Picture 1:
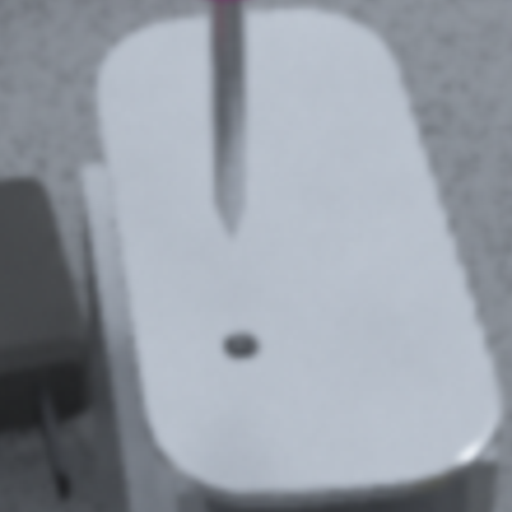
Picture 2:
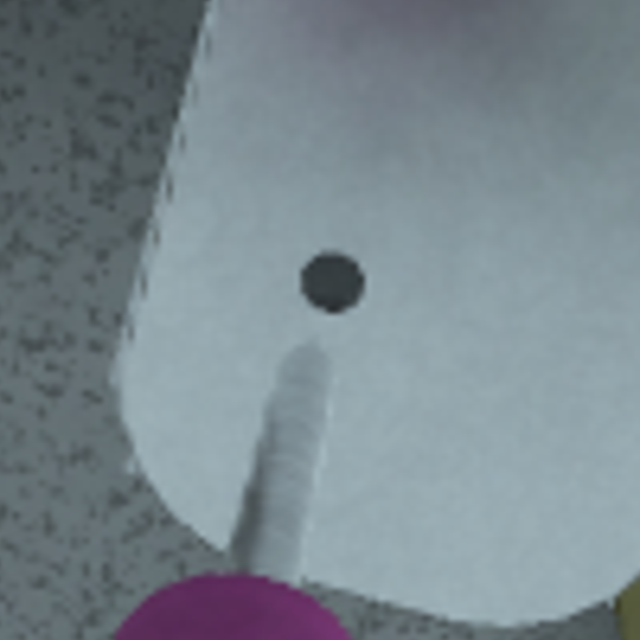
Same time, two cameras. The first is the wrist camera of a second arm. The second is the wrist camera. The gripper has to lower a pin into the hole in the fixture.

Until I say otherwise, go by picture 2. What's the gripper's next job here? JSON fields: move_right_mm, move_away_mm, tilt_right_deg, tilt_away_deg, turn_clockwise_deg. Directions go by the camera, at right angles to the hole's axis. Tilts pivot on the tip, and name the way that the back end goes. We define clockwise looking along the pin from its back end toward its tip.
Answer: {"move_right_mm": 0.5, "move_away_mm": 2.0, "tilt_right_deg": 1, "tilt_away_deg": -1, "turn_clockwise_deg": 0}
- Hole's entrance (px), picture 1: (241, 346)
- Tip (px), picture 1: (231, 238)
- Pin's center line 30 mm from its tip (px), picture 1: (227, 18)
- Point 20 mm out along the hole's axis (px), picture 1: (240, 208)
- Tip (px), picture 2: (313, 339)
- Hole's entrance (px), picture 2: (332, 282)
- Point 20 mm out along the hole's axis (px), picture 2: (308, 415)
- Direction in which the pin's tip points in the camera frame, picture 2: [0.00, -0.46, 0.89]
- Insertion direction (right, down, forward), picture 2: [-0.02, -0.44, 0.90]
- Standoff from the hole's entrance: 14.2 mm
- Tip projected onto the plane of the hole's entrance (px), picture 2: (330, 251)
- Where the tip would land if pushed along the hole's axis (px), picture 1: (232, 334)
